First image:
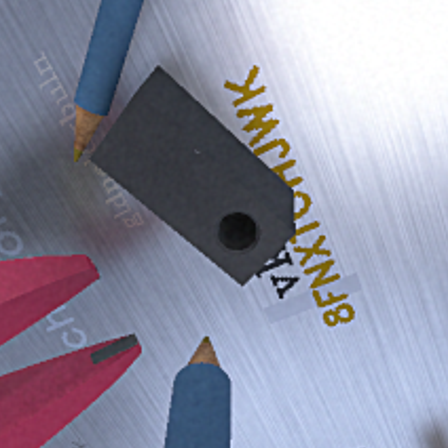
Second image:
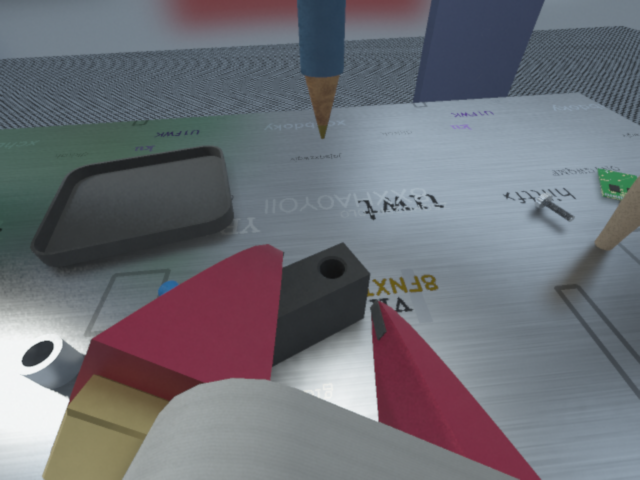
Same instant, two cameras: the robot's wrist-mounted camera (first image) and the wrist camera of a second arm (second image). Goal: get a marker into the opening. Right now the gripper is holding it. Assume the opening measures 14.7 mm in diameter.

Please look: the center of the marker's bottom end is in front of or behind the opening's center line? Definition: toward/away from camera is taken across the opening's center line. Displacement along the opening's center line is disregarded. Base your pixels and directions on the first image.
in front
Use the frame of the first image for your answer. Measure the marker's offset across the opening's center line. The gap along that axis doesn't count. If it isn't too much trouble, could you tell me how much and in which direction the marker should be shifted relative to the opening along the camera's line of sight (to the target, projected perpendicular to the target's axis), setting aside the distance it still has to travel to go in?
2.1 mm away from the camera
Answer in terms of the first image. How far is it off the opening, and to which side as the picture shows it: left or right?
4.2 mm to the left
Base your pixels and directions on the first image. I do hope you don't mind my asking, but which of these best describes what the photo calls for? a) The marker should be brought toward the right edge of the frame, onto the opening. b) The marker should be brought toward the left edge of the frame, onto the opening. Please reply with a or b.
a
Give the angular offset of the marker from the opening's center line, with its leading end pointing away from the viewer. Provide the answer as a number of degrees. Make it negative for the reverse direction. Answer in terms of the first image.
1
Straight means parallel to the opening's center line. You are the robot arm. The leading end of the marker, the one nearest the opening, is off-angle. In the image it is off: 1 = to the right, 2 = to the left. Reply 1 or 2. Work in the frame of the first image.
2
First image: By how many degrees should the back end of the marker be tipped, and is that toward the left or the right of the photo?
3°, toward the left.
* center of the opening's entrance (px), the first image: [237, 233]
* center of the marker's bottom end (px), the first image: [206, 338]
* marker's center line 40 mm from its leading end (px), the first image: [198, 431]
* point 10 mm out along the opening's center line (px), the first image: [235, 244]
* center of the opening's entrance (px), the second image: [332, 267]
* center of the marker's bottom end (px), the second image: [322, 138]
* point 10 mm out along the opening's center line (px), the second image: [332, 255]
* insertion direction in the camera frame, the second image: [0.03, 0.71, 0.71]
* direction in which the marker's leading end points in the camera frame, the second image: [0.02, 0.74, 0.67]
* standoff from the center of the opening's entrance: 79.4 mm
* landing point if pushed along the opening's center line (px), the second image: [325, 271]
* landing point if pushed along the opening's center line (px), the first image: [226, 226]
